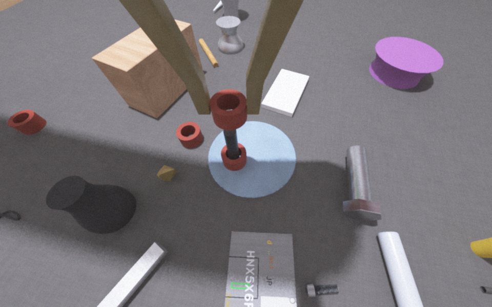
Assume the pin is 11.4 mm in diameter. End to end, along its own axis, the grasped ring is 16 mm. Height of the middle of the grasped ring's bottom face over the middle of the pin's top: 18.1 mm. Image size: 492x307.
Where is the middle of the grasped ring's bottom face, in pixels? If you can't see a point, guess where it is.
(230, 117)

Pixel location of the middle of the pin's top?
(229, 131)

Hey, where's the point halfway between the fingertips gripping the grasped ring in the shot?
(229, 109)

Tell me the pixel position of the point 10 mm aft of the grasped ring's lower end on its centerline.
(229, 108)

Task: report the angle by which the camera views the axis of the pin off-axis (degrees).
38°

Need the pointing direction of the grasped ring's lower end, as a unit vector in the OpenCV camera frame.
[-0.01, 0.52, 0.85]

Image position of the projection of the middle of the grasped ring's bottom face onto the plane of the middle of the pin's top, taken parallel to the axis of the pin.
(232, 131)

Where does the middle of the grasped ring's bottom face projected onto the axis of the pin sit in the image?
(227, 117)

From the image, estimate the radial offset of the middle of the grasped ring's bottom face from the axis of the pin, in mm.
2.4 mm

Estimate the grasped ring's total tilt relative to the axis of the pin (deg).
1°
